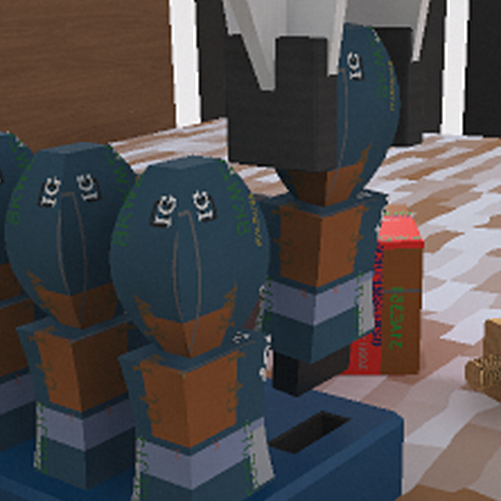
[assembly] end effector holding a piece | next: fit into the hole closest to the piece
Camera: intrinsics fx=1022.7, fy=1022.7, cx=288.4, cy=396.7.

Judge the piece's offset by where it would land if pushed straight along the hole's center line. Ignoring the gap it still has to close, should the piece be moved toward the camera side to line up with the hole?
Yes

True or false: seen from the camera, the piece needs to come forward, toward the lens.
True

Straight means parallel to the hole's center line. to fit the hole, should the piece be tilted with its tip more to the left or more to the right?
right

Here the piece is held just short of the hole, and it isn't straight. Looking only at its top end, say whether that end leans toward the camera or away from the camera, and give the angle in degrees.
Toward the camera, 4°

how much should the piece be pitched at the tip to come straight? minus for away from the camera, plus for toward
+4°
